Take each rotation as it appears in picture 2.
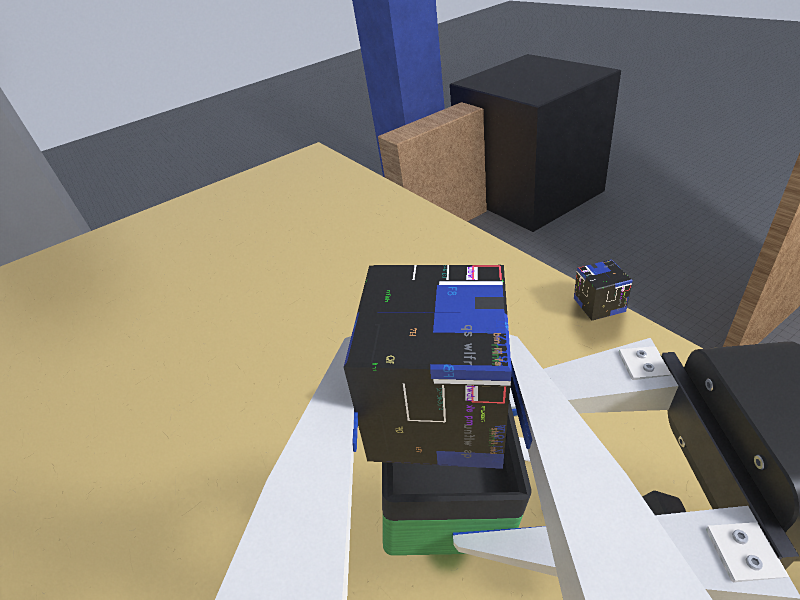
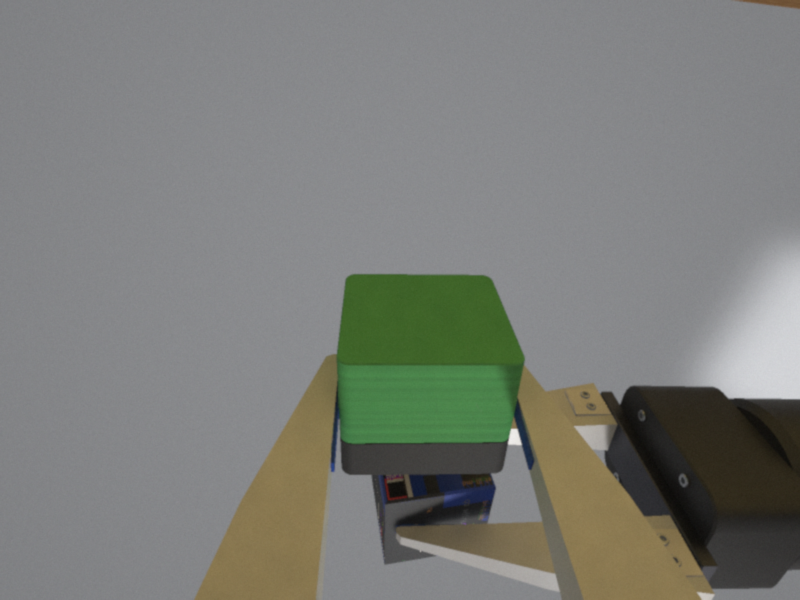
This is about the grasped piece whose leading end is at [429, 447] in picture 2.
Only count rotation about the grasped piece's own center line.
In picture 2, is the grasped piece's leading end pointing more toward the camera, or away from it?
Toward

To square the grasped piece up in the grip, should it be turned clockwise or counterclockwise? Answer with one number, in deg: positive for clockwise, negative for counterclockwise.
7.9
